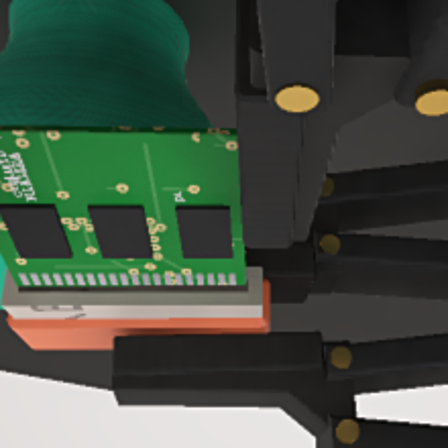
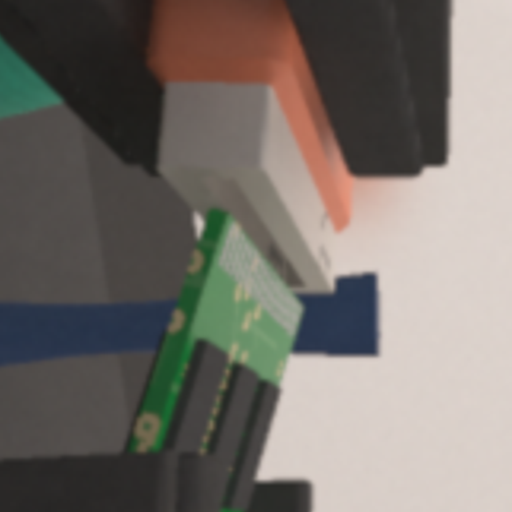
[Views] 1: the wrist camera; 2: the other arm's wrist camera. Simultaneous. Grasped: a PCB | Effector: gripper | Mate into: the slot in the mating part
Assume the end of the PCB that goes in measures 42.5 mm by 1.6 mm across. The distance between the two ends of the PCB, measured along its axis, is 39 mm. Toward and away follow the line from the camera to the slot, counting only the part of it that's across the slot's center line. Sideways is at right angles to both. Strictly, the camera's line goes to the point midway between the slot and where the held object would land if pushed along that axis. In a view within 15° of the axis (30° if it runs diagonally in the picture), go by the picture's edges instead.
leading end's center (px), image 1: [133, 282]
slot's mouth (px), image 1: [135, 286]
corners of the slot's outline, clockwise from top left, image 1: [19, 279], [248, 280], [248, 292], [17, 292]
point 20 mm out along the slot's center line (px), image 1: [115, 240]
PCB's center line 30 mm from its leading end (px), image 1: [104, 171]
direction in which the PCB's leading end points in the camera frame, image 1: [-0.07, 0.60, 0.80]
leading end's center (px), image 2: [265, 265]
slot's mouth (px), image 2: [264, 243]
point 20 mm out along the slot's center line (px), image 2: [248, 451]
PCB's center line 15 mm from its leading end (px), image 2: [218, 417]
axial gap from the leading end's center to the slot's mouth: 2.2 mm
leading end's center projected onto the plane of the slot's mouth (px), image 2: [267, 243]
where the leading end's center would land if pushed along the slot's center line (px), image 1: [135, 287]

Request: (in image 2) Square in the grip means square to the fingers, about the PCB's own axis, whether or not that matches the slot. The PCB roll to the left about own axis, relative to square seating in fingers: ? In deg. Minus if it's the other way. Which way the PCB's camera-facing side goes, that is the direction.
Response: 0

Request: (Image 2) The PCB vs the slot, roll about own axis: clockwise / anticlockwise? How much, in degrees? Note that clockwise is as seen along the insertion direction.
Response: 0°
